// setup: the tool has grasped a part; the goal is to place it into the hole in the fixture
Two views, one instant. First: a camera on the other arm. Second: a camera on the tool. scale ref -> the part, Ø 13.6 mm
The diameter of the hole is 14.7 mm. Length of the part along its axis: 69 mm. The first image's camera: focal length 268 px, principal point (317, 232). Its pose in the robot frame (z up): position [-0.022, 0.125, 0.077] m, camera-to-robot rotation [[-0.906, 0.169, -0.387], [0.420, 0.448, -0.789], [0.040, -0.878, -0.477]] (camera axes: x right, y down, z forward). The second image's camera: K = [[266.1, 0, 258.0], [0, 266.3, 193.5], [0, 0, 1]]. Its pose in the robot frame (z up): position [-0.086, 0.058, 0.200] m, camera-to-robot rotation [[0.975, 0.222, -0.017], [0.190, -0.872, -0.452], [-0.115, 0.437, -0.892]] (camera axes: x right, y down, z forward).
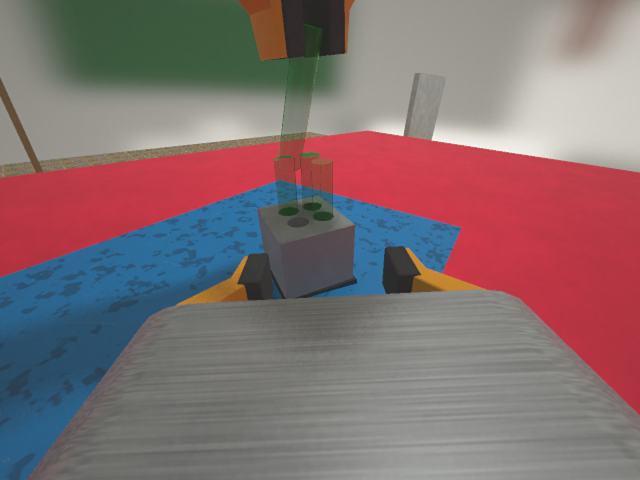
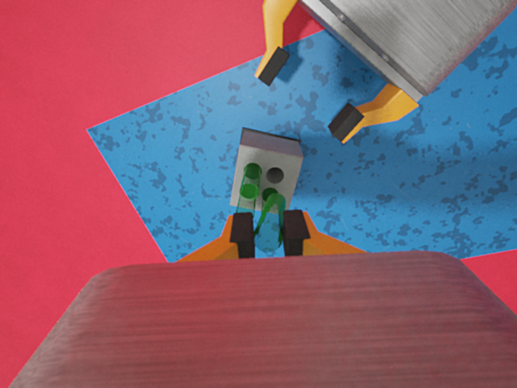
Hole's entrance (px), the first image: (298, 222)
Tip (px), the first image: (289, 166)
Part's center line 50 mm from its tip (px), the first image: (301, 73)
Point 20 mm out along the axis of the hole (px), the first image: (295, 193)
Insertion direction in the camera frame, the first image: [0.03, 0.86, 0.51]
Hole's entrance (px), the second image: (275, 175)
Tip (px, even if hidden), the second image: (276, 202)
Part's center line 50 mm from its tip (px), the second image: (270, 225)
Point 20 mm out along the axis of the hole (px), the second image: (275, 186)
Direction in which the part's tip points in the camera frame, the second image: [0.12, -0.21, 0.97]
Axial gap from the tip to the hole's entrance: 36.5 mm
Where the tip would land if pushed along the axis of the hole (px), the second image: (275, 180)
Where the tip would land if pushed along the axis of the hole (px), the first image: (293, 219)
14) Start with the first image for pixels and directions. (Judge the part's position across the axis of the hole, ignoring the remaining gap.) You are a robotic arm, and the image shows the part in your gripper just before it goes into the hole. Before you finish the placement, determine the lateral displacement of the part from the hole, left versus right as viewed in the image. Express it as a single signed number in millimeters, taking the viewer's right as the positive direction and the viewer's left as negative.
-2.9 mm
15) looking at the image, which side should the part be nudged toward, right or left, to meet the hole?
right
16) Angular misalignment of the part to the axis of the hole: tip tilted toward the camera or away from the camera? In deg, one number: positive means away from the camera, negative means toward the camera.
10.5
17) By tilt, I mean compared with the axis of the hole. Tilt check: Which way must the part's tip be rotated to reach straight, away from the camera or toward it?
The tip must be rotated 10.5° toward the camera.
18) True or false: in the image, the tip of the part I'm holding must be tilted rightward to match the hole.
True
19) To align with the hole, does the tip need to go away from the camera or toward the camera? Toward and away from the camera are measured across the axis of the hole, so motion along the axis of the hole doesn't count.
Toward
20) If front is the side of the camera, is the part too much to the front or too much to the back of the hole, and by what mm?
Too much to the back, 3.7 mm.
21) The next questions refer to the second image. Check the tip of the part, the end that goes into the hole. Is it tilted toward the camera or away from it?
Away from it
